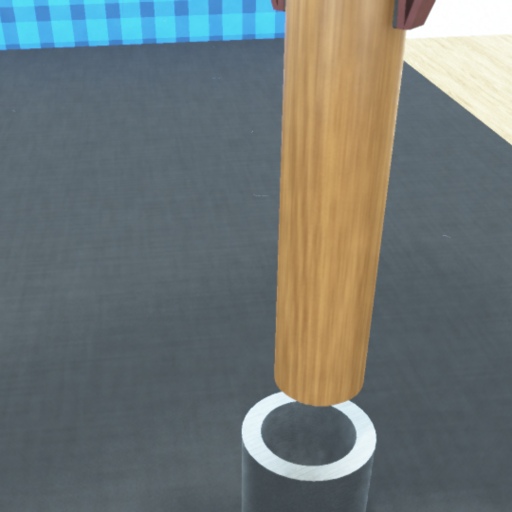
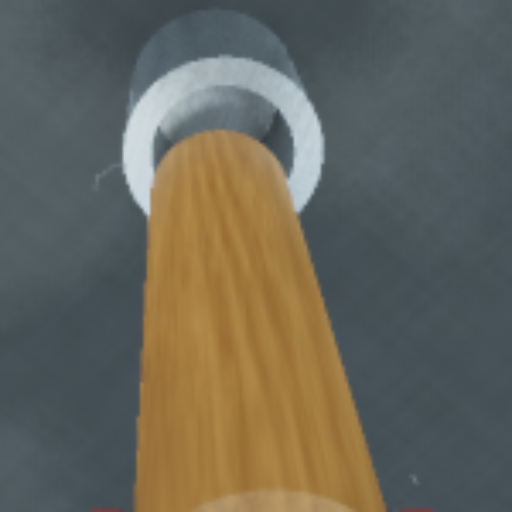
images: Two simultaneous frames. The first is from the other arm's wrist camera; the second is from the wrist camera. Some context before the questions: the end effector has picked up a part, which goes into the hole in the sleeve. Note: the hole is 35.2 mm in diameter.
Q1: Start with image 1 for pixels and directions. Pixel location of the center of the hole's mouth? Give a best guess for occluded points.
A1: [308, 431]
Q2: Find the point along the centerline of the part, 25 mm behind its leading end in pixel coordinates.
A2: [322, 321]
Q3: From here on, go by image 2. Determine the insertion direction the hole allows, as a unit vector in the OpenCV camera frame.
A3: [0.00, -0.37, 0.93]
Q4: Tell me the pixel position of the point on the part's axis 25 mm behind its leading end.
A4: [223, 236]
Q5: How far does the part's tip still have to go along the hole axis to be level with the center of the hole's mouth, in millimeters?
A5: 24.3 mm
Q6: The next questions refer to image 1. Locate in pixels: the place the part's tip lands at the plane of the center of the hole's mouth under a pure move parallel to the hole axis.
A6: [314, 433]
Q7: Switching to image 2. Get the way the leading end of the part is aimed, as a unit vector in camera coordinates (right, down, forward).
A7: [0.00, -0.36, 0.93]
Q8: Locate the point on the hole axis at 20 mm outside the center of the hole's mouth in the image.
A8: [227, 183]
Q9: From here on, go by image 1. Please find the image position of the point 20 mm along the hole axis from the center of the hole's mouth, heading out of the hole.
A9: [311, 389]
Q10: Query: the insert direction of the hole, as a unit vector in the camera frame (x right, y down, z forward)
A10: [0.01, 0.81, 0.58]
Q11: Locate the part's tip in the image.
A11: [318, 381]
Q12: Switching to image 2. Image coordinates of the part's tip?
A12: [218, 192]
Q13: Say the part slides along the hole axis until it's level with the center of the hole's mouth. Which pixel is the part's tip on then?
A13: [214, 157]
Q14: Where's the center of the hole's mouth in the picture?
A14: [223, 154]
